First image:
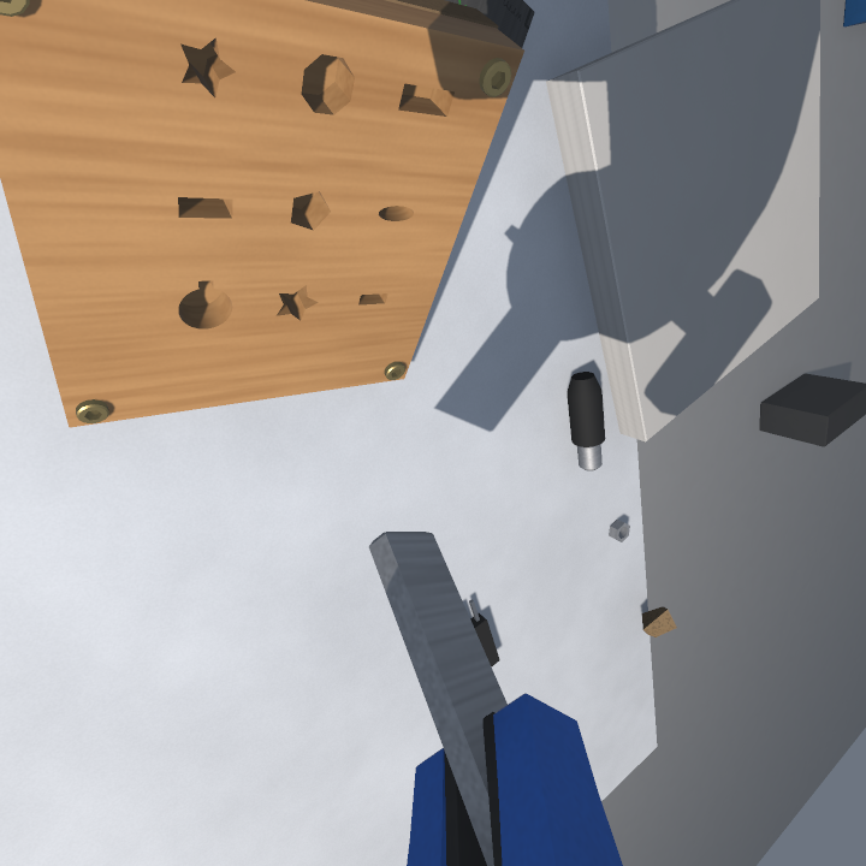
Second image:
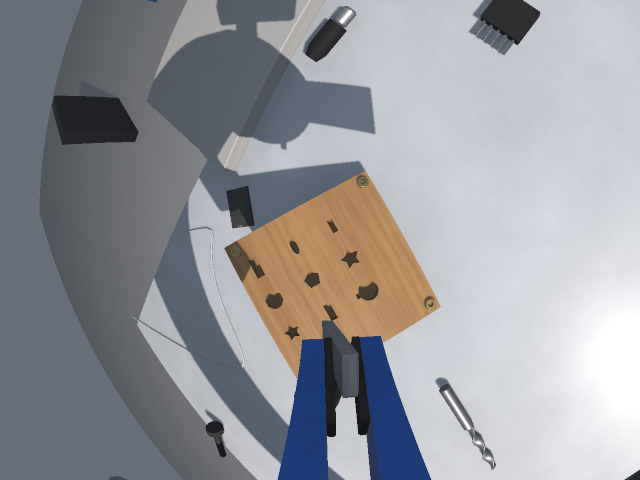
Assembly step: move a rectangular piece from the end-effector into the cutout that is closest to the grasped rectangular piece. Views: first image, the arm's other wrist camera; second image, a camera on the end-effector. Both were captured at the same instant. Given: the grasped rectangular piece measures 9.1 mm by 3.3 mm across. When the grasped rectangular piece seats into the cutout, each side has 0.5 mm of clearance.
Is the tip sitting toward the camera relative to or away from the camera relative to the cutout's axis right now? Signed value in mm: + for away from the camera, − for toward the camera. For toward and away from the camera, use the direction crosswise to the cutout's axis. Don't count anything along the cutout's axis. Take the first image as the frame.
0.5
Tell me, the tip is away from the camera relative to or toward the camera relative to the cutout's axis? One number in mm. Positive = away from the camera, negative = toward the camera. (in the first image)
0.5
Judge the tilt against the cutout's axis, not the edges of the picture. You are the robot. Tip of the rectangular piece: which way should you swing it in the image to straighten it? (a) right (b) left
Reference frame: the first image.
b
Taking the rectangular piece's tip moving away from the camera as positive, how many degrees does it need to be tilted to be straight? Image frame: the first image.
3°
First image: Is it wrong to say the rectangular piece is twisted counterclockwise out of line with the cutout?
Yes
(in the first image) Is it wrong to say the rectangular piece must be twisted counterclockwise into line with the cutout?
No
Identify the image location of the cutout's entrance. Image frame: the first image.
(206, 208)
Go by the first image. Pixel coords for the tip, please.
(400, 536)
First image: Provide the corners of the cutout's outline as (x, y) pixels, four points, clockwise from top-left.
(178, 197), (233, 199), (232, 218), (178, 217)
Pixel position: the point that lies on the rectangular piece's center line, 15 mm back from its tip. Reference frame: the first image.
(447, 650)
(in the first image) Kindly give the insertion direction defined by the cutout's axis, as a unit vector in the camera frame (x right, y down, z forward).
[-0.45, -0.75, 0.48]
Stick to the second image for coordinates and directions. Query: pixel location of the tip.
(327, 334)
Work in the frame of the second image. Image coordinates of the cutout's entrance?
(330, 311)
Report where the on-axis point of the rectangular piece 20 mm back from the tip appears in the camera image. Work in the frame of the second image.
(336, 350)
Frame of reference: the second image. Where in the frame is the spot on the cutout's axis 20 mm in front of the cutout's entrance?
(332, 317)
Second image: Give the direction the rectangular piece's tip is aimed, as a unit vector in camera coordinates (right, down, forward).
[-0.09, 0.09, 0.99]
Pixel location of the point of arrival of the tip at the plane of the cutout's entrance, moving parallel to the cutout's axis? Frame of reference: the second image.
(323, 305)
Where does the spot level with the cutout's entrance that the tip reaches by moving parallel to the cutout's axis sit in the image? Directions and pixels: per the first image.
(234, 200)
